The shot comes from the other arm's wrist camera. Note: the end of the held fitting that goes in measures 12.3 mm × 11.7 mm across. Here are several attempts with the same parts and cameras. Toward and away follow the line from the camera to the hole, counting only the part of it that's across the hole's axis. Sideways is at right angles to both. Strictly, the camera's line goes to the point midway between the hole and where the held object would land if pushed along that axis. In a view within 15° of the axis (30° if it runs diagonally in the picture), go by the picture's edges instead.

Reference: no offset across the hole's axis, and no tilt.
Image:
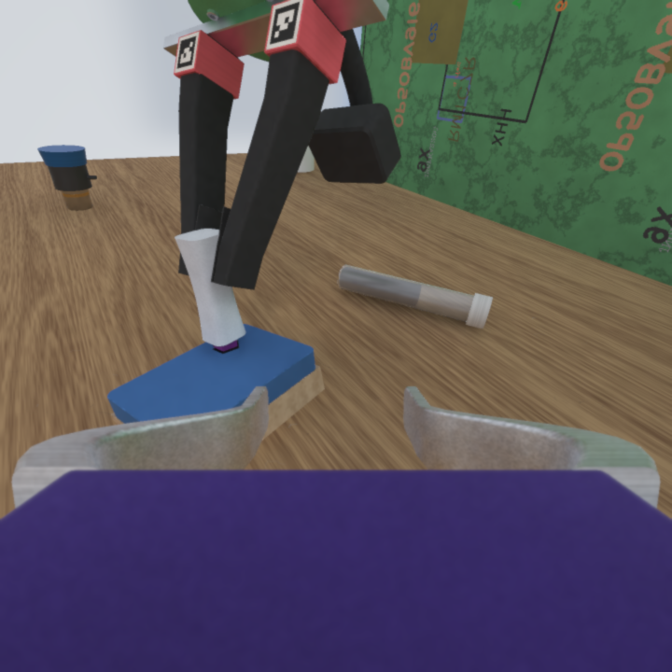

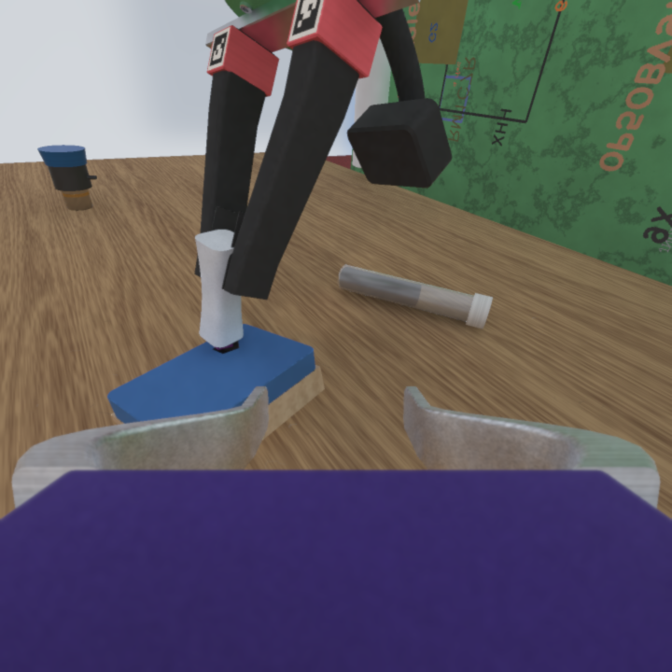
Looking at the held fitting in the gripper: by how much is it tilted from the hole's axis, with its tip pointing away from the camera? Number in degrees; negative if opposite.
13.0

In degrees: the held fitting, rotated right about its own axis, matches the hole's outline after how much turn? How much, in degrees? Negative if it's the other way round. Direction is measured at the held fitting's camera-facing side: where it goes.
0.7

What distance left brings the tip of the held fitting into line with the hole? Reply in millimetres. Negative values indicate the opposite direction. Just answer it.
-2

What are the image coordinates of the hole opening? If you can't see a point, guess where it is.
(227, 346)

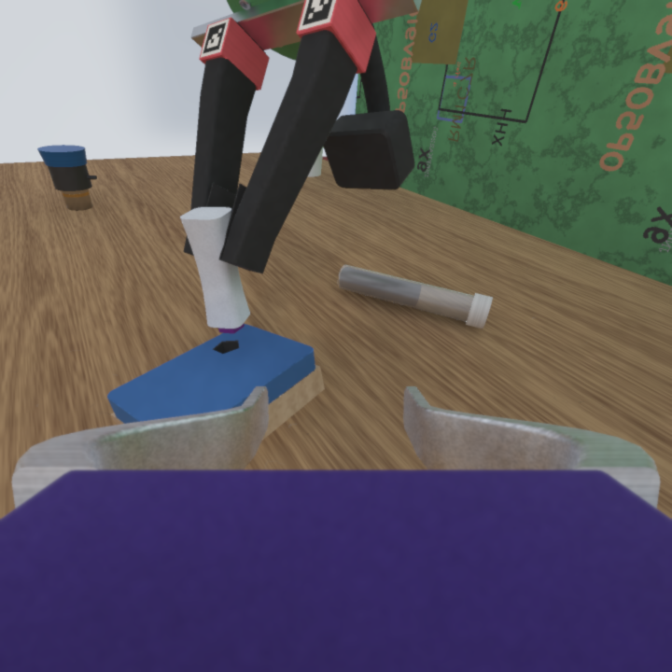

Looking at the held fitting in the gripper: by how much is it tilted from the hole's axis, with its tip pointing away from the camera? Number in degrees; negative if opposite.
5.0

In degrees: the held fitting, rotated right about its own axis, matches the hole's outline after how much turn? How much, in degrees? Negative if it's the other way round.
-26.4

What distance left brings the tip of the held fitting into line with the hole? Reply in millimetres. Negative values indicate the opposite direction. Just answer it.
4

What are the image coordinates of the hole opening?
(227, 346)

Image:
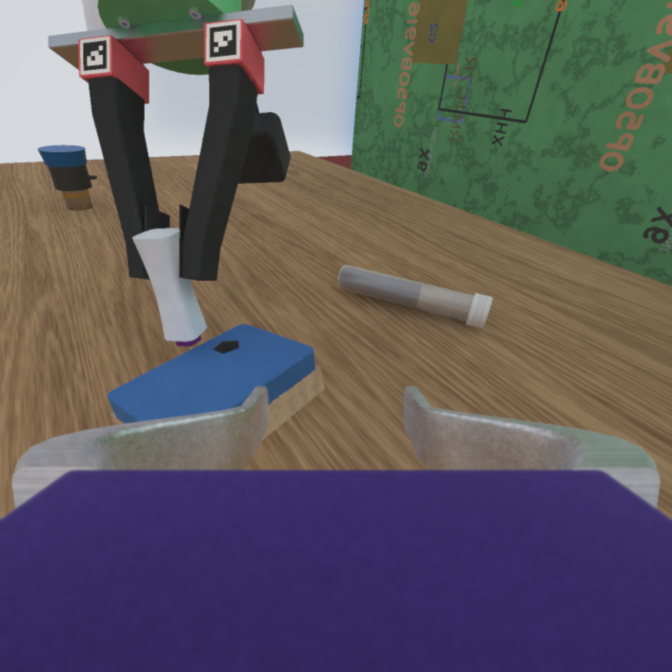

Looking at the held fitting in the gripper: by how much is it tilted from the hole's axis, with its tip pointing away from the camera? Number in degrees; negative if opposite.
0.6

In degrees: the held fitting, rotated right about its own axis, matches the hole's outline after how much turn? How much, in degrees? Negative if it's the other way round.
-27.2

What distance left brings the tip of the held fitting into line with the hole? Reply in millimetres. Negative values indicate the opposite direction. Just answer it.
-17

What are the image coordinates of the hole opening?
(227, 346)

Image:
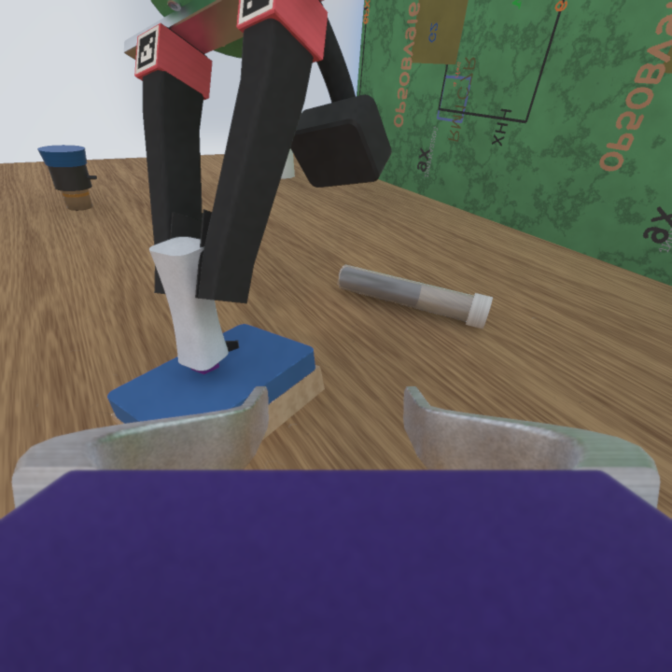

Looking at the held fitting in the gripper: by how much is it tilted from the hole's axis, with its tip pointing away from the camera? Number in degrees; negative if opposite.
5.1

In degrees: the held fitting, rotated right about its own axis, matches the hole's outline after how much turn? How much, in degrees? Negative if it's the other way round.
-11.0

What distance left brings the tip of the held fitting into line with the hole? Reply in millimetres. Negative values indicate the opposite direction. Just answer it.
-11

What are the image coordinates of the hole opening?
(227, 346)

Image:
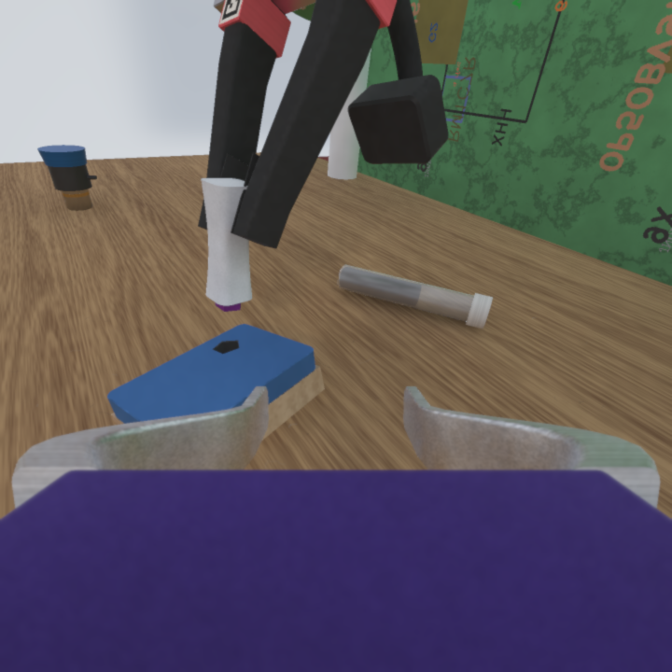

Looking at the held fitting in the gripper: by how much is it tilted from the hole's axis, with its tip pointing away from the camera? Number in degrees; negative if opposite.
4.4

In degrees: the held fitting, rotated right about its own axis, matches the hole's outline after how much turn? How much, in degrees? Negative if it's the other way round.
6.2

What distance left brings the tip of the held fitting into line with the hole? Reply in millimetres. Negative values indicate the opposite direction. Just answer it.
5

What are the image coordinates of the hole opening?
(227, 346)

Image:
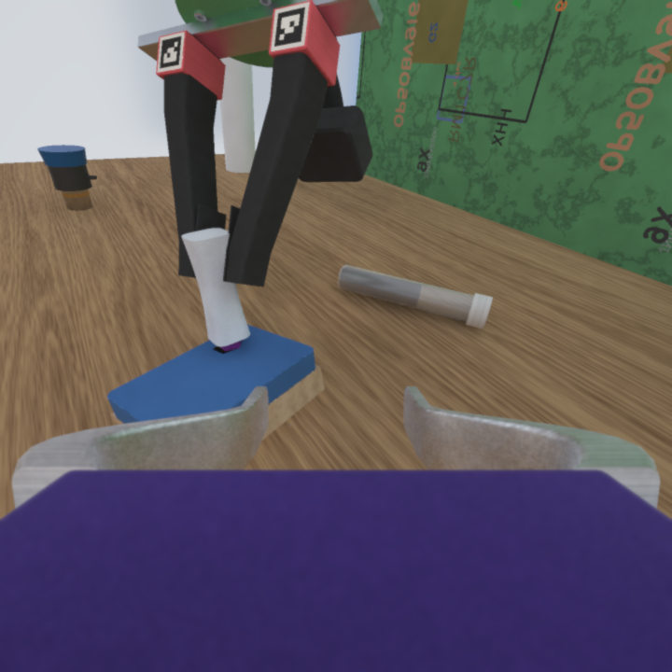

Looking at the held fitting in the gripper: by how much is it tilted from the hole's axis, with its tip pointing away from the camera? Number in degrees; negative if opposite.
0.6

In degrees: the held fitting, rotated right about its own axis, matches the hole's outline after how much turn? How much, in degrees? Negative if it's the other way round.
14.1

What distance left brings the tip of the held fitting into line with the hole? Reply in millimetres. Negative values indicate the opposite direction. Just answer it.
2

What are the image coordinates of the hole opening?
(227, 346)

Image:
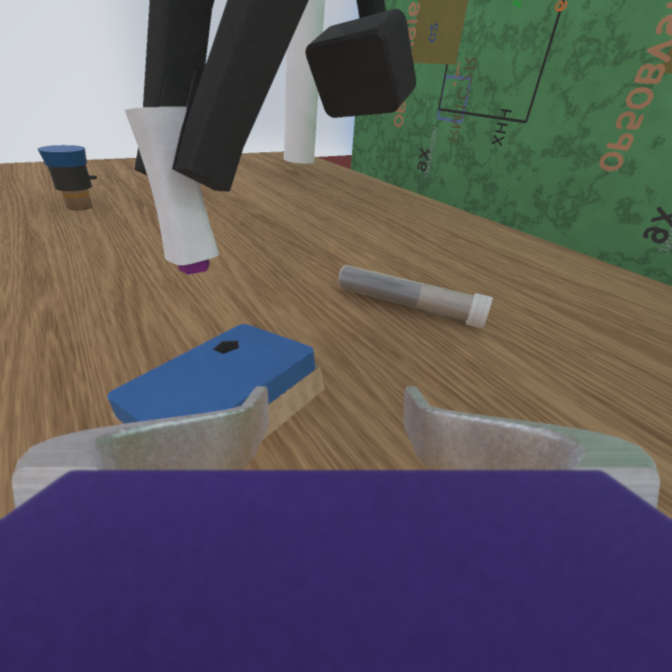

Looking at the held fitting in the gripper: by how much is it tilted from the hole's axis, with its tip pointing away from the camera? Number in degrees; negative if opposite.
1.1

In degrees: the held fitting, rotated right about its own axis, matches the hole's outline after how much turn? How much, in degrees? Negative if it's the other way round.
8.9

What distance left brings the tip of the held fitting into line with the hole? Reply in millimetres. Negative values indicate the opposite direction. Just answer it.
-5

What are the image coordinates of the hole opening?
(227, 346)
